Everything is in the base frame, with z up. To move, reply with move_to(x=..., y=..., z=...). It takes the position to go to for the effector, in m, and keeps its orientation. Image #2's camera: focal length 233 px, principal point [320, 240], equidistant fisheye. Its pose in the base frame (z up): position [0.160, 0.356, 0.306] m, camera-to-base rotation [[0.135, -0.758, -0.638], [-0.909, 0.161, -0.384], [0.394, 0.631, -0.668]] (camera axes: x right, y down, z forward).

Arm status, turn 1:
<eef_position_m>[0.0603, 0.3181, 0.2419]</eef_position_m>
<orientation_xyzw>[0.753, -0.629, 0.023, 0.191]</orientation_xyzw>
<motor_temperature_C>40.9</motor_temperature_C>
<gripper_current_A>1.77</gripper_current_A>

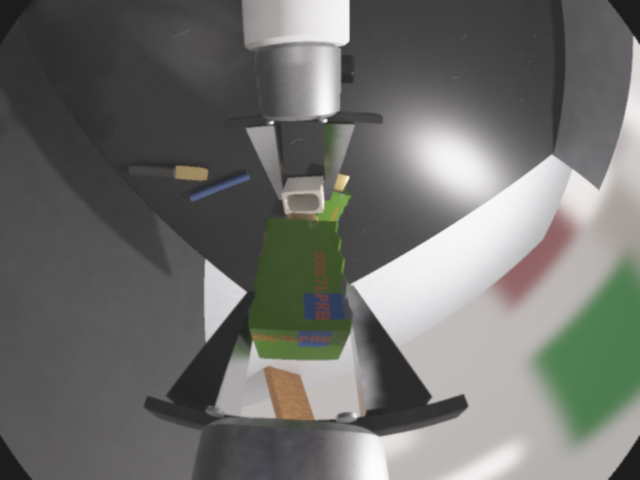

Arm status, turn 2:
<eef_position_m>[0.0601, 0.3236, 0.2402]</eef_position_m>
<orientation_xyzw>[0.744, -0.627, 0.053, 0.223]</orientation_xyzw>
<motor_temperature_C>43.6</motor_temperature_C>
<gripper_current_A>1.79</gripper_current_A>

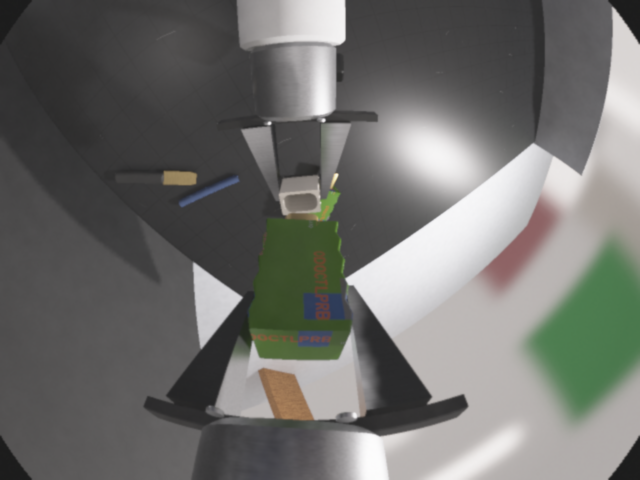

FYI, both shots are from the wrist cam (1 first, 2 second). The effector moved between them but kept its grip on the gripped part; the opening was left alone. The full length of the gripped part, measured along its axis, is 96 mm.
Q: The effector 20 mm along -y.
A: move_to(x=0.0601, y=0.3036, z=0.2402)
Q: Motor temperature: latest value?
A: 43.6 C
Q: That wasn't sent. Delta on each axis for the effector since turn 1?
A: [-0.0002, 0.0055, -0.0017]
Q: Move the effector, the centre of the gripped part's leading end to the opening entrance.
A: move_to(x=0.0625, y=0.3180, z=0.2208)
